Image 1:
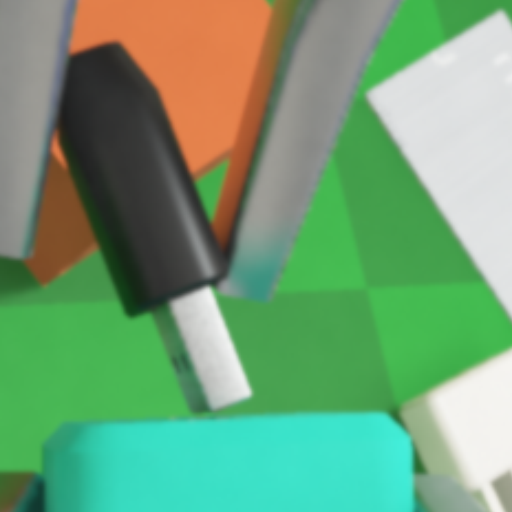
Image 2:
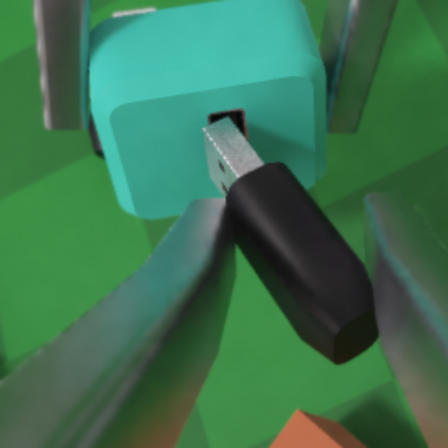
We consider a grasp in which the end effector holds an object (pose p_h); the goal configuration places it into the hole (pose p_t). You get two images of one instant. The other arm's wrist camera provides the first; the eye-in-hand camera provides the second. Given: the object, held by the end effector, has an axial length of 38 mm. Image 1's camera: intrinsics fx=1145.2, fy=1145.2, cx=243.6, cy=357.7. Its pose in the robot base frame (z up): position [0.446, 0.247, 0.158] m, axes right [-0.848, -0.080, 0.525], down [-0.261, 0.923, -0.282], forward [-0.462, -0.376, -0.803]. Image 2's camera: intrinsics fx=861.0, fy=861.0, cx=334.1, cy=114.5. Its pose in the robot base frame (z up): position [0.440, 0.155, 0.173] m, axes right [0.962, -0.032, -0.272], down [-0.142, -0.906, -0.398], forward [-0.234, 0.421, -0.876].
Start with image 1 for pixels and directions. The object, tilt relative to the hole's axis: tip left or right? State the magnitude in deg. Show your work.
Tip at (220, 406)
30 mm back along its center line: (114, 137)
If it were straight, that would be at (210, 121)
The difference has a component of 96.0 px left
At about 9.56 px/mm, that's 96.0 / 9.56 = 10.0 mm
Its back end leans asin(10.0 / 30) = 19° that way, so its tip points right
Answer: 19 degrees right
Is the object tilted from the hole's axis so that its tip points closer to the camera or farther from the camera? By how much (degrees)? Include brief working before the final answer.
If it were straight, the object would be seen about 90° from end-on
It's seen about 87° from end-on
Its back end leans 90 - 87 = 3° closer to the camera, so its tip points farther from the camera
Answer: 3 degrees farther
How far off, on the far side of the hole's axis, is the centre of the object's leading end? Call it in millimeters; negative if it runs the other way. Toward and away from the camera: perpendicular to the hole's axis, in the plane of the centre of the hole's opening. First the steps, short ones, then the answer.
Image 1: tip at (220, 406), hole at (202, 418)
Image 2: tip at (218, 147), hole at (229, 139)
Let g be the gap along the axis, d the offset away from image 1's camera, and s the offset to the right in image 1
s ≈ 1.8 mm
In image 1 it looks 1.3 mm out along the axis: 1.0 g + 0.01 d = 1.3
In image 2 it looks 0.8 mm out along the axis: 0.75 g + 0.65 d - 0.16 s = 0.8
Solving: g = 1.3 mm, d = 0.2 mm
Answer: 0.2
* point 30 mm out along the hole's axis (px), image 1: (193, 133)
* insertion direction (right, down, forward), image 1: [0.03, 1.00, -0.04]
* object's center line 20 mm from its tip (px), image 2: (285, 238)
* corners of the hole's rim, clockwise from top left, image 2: (209, 114), (242, 109), (248, 162), (217, 167)
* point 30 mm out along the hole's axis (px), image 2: (263, 305)
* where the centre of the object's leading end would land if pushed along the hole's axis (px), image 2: (217, 141)
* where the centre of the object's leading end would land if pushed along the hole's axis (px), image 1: (220, 418)
